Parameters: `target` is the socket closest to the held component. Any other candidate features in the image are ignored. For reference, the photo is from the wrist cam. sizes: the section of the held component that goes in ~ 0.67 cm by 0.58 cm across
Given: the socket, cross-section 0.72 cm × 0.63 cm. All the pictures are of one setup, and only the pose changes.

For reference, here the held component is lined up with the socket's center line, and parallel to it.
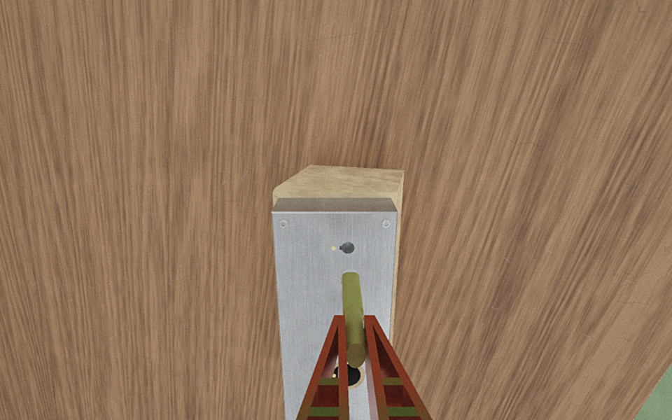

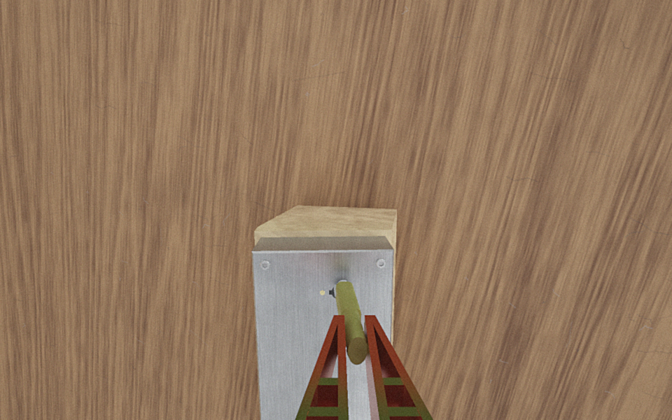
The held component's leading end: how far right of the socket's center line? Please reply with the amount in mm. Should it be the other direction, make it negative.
2

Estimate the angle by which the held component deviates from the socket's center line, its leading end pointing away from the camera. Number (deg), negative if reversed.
0

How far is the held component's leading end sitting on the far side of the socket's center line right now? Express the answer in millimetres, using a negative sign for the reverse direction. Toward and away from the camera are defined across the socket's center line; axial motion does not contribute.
-3

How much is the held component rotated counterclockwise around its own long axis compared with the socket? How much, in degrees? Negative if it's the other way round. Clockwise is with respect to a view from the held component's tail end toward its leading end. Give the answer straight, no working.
-2
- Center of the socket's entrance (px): (338, 292)

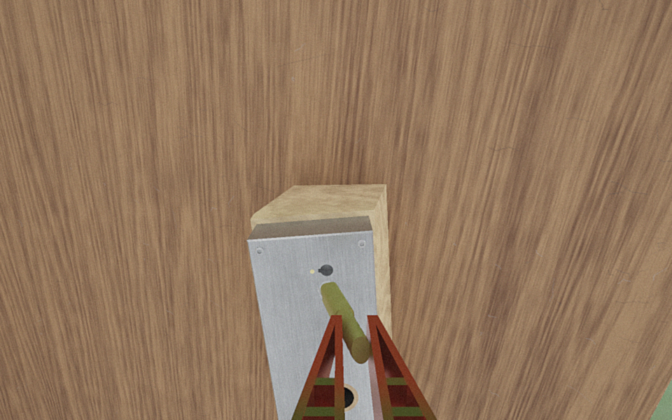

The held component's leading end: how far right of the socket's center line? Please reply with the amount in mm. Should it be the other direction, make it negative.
0

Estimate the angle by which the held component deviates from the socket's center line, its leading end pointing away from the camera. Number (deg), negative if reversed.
8

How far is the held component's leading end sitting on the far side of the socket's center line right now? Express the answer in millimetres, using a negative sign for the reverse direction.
-4

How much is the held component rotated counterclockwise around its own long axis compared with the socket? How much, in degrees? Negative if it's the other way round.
2
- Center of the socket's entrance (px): (326, 270)

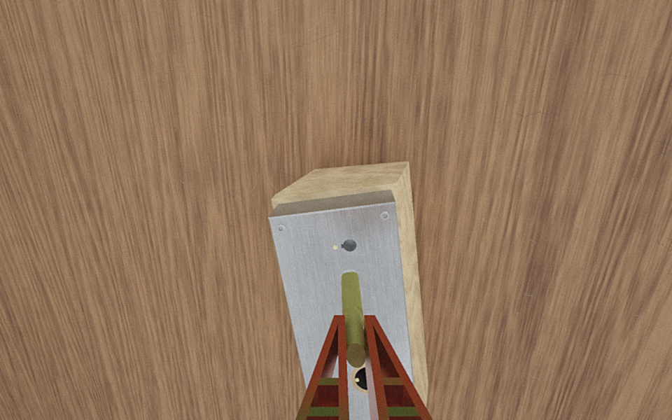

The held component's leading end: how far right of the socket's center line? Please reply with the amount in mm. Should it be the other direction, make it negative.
1

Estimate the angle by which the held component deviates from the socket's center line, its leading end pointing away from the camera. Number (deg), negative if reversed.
-1

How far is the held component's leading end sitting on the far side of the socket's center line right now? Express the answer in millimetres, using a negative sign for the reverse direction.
4

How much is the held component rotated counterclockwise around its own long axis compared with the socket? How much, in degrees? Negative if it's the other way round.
-1
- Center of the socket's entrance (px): (349, 245)

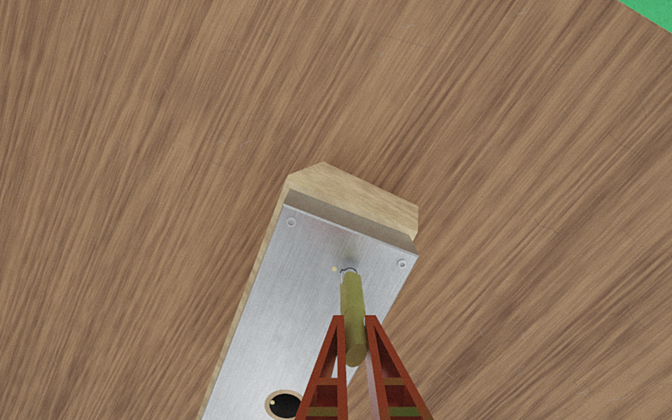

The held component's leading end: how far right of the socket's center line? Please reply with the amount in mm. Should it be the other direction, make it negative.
0

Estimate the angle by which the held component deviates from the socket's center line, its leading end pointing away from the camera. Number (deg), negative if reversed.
0

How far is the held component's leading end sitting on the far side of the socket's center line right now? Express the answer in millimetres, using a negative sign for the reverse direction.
0

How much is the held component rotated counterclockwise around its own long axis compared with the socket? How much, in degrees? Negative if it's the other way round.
0
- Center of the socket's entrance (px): (349, 274)

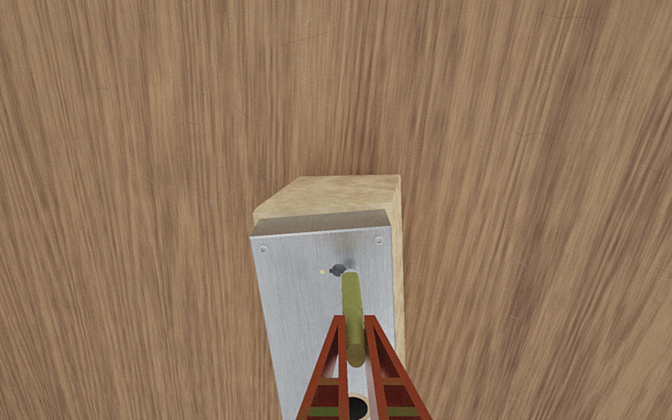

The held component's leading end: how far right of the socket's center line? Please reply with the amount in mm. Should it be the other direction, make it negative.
5

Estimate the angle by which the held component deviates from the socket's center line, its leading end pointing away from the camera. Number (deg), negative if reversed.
0

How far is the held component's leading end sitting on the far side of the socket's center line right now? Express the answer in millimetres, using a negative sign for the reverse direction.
0

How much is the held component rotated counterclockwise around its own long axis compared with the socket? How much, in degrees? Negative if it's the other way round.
0
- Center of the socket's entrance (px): (338, 270)

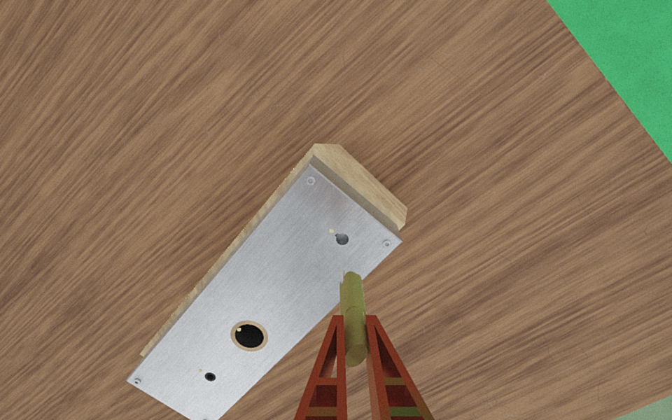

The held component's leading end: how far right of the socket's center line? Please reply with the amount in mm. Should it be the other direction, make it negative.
4

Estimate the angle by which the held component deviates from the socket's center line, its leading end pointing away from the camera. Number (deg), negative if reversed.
0

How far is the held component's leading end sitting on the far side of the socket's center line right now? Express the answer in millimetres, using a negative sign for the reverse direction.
3

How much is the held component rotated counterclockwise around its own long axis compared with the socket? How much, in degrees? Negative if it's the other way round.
12
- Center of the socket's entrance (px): (342, 239)
